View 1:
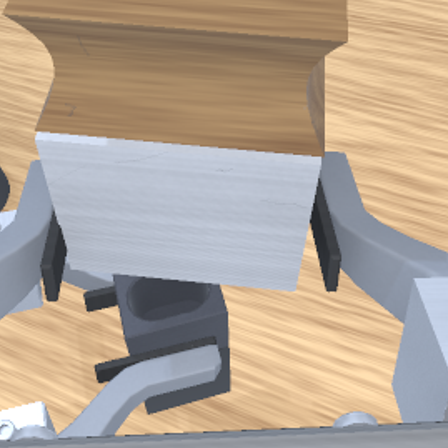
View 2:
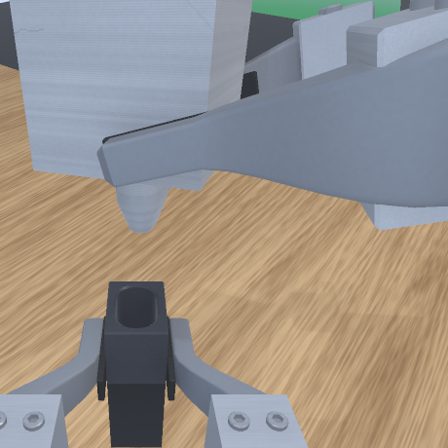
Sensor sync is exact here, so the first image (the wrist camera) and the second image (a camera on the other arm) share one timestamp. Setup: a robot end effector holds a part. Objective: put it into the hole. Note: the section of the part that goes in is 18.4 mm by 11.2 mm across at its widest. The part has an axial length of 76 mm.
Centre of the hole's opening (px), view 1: [168, 291]
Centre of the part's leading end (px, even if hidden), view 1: [196, 243]
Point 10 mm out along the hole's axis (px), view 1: [165, 271]
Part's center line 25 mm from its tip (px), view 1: [195, 172]
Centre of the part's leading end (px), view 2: [143, 225]
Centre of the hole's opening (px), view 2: [136, 304]
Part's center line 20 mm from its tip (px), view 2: [143, 149]
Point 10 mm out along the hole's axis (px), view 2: [136, 276]
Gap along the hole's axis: 21.6 mm
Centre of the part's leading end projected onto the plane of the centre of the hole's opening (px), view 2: [142, 289]
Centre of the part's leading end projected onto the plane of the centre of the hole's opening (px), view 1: [200, 290]

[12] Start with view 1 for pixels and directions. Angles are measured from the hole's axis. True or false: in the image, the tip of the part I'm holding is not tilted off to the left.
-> False

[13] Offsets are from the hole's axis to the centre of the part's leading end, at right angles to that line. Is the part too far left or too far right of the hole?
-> right

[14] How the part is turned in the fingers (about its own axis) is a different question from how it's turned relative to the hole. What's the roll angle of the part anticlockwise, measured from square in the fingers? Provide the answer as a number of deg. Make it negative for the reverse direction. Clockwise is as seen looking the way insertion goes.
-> -8

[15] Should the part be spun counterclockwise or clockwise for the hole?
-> Counterclockwise

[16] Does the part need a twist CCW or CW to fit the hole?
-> It needs a 21° twist CCW.
